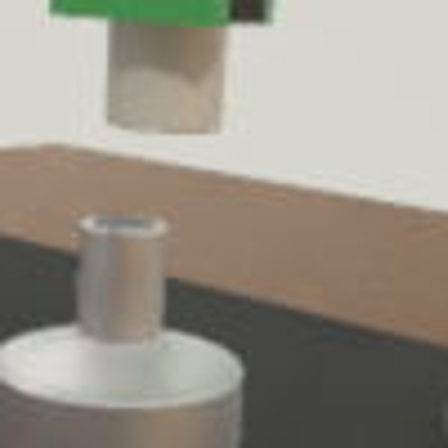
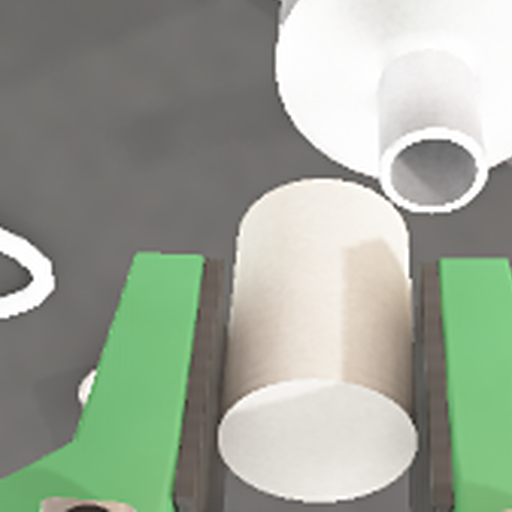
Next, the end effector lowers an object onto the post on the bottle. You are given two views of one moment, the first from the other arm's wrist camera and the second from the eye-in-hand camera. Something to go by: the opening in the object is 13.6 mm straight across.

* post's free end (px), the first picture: (124, 224)
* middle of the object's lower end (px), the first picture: (163, 126)
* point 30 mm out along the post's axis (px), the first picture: (135, 1)
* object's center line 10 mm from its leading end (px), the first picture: (167, 56)
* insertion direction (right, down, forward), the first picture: [-0.06, 0.96, 0.26]
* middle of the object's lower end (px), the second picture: (323, 241)
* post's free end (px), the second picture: (433, 173)
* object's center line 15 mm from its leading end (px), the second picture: (320, 347)
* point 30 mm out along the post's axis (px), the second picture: (448, 374)
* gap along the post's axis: 12.5 mm
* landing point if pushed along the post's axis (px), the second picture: (325, 165)
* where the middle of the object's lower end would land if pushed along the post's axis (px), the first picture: (158, 211)

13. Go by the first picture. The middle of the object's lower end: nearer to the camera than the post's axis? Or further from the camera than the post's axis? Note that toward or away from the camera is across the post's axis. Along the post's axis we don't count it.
further

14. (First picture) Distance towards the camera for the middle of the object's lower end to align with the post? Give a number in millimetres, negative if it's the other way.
10.9

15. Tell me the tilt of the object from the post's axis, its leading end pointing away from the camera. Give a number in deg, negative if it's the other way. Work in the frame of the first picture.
0

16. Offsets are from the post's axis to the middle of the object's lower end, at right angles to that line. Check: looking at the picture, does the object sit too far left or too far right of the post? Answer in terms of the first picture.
Too far right

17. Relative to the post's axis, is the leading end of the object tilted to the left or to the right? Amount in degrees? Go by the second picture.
0 degrees

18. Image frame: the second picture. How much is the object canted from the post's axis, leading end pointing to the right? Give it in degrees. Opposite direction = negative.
0

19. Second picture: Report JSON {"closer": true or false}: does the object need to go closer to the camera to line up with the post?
{"closer": false}
